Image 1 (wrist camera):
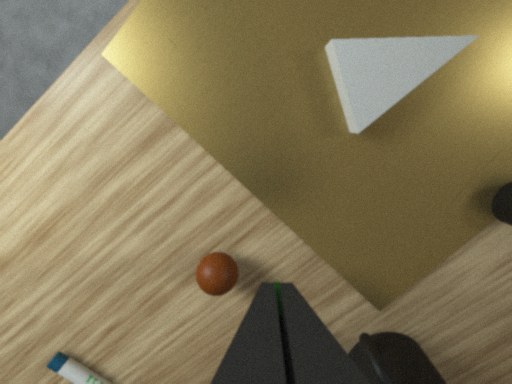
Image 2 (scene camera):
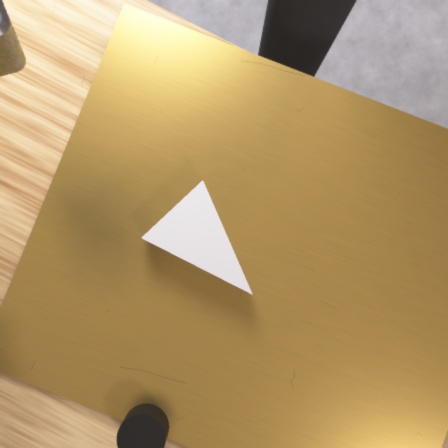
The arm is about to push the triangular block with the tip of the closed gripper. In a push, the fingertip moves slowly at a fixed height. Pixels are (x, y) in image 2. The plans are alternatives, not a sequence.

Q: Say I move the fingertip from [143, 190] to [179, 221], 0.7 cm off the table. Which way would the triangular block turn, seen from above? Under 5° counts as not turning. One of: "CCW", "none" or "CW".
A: none

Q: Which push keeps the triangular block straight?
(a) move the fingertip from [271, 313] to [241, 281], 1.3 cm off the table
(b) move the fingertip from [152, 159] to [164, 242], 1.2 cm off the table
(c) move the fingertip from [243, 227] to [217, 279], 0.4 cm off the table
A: (a)

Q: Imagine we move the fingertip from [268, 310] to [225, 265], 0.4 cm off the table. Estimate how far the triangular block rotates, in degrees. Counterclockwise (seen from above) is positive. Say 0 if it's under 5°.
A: 0

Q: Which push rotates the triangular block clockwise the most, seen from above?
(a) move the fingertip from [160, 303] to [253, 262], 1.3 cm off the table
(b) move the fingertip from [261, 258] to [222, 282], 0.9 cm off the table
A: (b)
